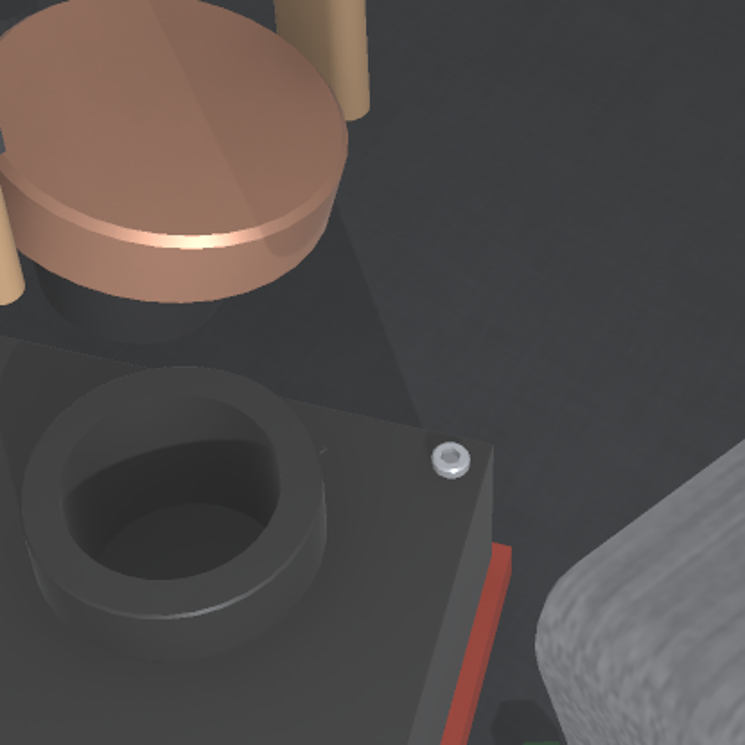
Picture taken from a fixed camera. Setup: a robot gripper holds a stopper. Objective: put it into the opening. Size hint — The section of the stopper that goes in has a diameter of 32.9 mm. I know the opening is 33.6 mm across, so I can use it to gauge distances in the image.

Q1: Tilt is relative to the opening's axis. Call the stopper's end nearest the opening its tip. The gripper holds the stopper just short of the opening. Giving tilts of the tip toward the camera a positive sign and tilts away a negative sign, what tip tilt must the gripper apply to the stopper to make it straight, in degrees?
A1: +2°

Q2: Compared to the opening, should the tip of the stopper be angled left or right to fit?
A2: Right.

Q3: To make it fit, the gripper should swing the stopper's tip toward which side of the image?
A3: Right

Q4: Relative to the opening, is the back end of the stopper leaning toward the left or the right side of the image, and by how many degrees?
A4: Toward the right side, 15 degrees
